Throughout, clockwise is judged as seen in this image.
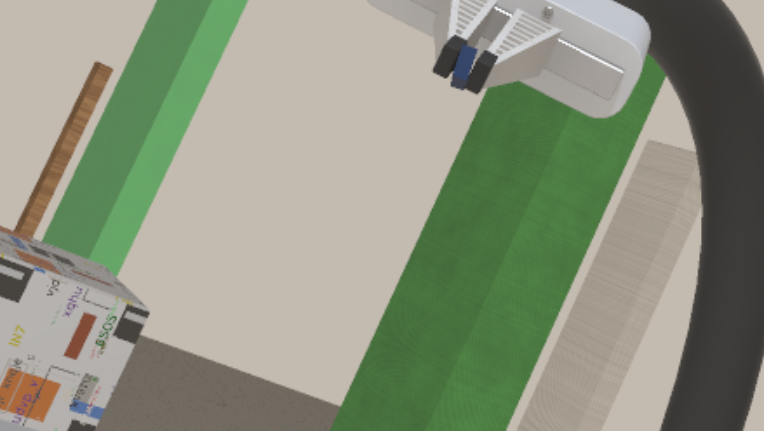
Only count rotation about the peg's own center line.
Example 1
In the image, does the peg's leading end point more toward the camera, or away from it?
toward

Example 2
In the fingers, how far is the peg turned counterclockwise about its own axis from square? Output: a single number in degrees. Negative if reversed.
8
